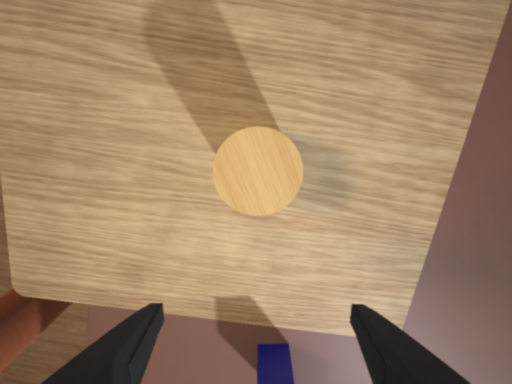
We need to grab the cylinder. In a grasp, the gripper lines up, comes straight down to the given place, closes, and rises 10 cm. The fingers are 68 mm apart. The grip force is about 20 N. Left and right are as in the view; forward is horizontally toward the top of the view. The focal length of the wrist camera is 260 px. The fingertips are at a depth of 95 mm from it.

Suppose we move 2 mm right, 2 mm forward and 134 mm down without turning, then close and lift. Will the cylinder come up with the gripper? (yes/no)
no
